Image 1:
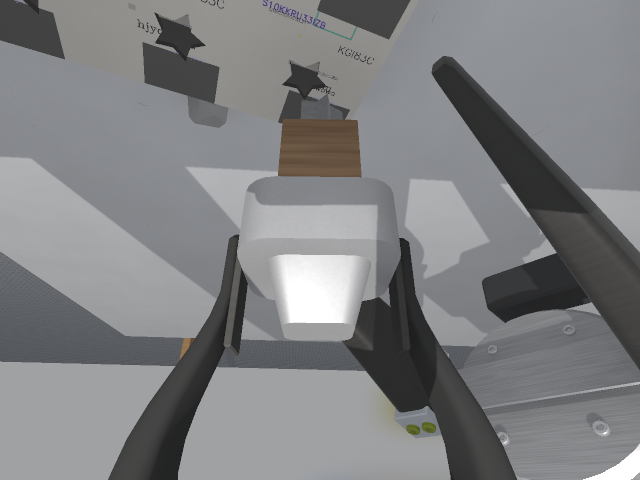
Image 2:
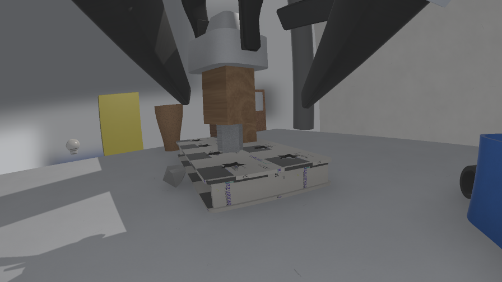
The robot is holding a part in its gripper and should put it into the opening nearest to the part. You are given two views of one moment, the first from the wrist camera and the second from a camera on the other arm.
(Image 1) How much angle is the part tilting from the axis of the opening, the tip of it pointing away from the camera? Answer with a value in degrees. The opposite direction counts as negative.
0.9

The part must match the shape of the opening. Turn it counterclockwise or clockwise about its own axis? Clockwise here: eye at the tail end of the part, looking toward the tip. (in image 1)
Clockwise

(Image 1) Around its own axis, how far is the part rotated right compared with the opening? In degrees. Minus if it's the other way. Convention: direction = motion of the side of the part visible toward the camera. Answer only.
-20.0

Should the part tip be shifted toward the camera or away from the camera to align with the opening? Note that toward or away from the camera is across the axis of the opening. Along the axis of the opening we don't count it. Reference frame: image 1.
Toward

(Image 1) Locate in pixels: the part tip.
(320,111)

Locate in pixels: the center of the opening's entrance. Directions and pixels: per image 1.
(304,79)

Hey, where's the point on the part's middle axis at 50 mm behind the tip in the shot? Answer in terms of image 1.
(319,217)

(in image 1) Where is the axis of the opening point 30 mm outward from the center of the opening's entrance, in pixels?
(301,134)

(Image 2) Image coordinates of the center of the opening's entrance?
(232,165)

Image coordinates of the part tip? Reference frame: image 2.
(230,150)

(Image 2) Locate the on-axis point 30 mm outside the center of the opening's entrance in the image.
(229,120)

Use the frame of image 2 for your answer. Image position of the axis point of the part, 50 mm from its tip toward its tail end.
(227,70)

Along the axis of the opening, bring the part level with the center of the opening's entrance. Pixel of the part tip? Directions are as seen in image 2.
(232,168)

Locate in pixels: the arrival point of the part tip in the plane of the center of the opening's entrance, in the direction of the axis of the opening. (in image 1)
(320,91)

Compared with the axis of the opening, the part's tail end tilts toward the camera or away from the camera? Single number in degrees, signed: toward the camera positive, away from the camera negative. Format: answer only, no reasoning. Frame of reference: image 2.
-0.3
